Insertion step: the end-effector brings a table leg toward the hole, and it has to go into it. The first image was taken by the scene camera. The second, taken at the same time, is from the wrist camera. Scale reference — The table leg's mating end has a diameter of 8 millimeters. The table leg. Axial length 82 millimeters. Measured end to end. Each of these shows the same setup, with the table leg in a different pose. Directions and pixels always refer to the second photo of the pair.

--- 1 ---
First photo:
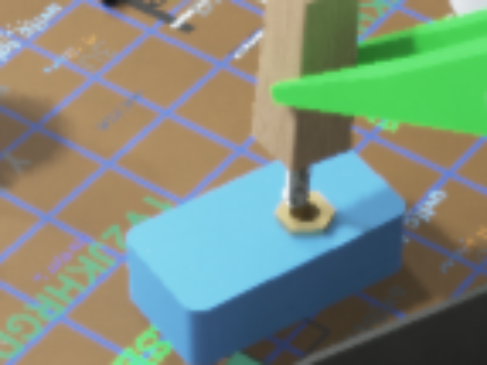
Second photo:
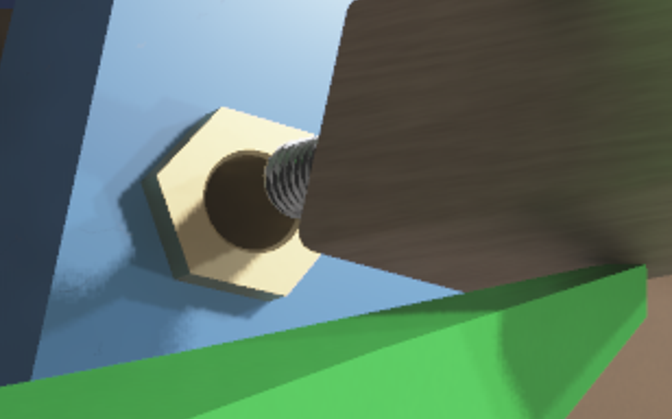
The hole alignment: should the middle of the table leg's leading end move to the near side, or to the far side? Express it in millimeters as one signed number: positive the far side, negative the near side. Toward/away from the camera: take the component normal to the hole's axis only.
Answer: -2.8
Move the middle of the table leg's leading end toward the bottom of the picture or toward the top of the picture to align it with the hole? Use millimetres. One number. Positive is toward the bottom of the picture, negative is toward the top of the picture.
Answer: 0.3

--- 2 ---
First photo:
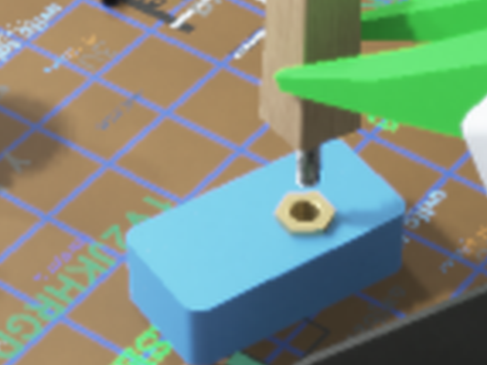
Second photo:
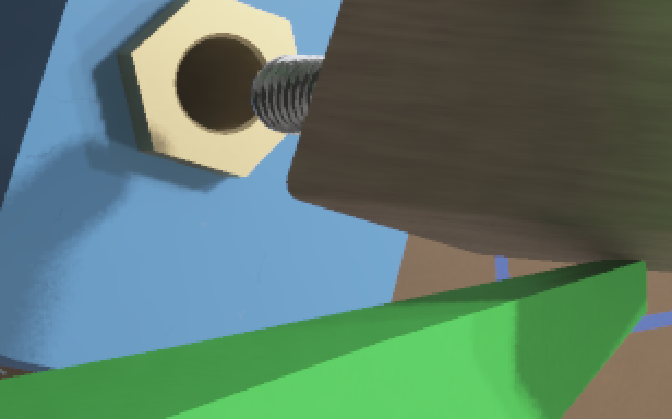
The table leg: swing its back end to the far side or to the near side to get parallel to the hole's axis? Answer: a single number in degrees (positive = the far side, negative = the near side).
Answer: -2
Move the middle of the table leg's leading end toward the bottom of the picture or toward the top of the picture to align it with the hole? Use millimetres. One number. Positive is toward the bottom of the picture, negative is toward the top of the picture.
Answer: -1.5

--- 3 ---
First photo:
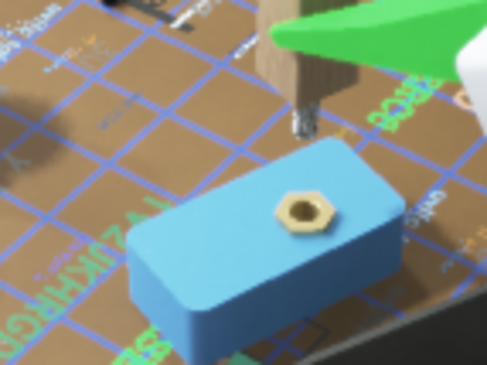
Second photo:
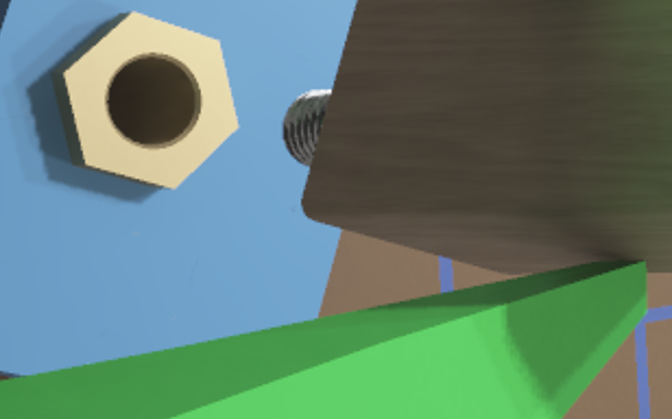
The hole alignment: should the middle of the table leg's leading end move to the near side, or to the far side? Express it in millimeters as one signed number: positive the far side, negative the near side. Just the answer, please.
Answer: -2.9
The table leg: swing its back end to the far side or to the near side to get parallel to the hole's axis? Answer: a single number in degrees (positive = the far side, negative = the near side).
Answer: 0
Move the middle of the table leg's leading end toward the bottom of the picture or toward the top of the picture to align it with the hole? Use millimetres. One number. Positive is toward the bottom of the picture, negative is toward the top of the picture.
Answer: -3.9
